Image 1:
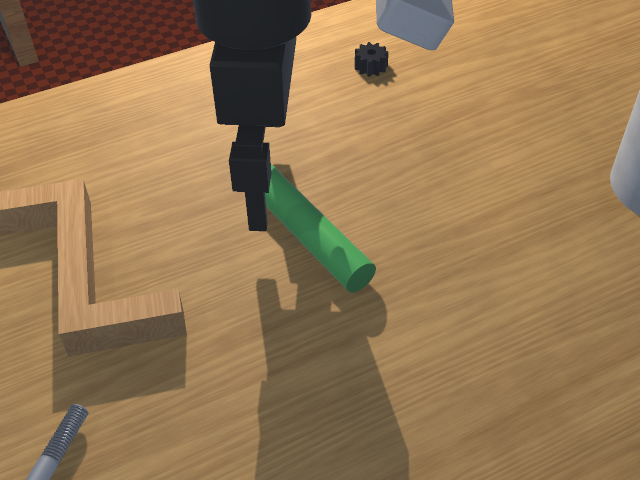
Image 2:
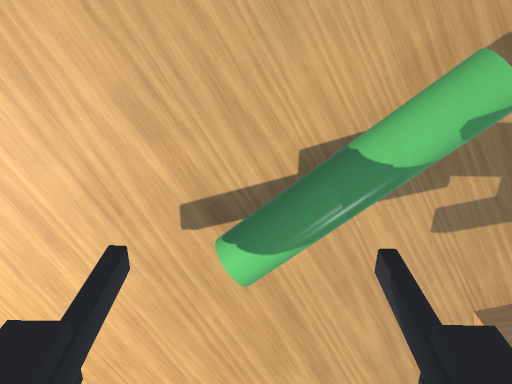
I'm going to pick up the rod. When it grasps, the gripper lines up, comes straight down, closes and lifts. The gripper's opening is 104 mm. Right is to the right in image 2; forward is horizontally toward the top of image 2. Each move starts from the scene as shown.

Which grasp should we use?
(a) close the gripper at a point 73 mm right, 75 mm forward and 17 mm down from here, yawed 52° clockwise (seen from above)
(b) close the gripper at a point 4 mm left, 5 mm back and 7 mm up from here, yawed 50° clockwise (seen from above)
(a)

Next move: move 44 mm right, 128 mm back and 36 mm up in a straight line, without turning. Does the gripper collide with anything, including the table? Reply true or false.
false

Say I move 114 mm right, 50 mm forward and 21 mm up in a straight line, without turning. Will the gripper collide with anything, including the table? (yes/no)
no

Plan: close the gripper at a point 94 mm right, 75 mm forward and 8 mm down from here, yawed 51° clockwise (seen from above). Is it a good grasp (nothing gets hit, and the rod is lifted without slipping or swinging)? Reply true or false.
true

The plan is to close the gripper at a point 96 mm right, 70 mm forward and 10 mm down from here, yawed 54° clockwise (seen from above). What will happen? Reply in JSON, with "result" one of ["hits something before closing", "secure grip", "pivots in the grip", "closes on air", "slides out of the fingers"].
{"result": "secure grip"}

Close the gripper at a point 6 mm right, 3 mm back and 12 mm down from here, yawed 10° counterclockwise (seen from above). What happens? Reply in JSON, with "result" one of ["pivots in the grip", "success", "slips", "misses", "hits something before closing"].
{"result": "slips"}

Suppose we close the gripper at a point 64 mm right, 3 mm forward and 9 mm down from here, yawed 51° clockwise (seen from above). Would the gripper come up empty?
No.

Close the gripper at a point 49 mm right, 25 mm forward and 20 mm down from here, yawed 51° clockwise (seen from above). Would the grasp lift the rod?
Yes

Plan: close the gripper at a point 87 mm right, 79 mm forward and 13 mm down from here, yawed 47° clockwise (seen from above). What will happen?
It's held firmly, and lifts cleanly.
